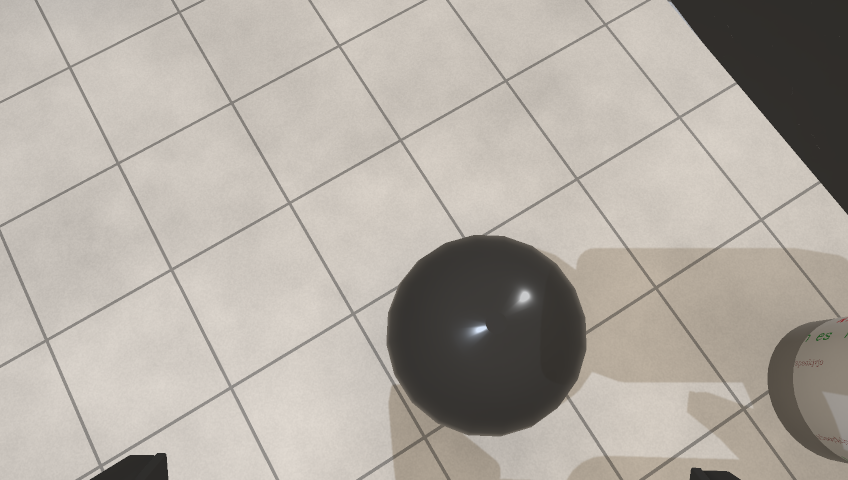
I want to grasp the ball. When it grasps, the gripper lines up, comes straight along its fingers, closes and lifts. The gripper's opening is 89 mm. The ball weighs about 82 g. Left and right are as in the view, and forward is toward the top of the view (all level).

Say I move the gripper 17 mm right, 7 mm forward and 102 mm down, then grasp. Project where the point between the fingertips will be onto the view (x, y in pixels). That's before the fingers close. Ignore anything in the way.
(476, 404)

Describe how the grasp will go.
A finger catches its edge, and pushes it aside.

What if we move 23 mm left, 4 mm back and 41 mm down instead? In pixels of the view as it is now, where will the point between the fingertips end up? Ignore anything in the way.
(331, 466)

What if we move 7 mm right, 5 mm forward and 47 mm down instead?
(454, 423)

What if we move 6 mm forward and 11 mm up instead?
(426, 446)
